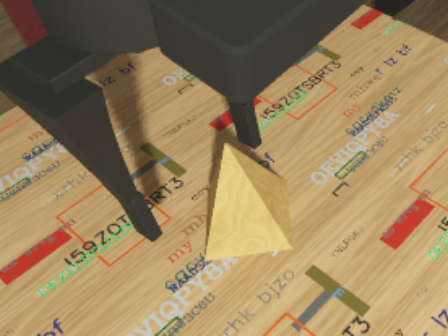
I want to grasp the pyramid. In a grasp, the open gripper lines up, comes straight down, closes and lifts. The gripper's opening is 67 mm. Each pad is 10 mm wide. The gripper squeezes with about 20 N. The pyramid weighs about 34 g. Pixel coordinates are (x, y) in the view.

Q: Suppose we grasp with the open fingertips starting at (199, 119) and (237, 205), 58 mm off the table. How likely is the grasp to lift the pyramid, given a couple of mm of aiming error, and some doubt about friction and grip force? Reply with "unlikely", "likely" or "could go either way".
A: could go either way
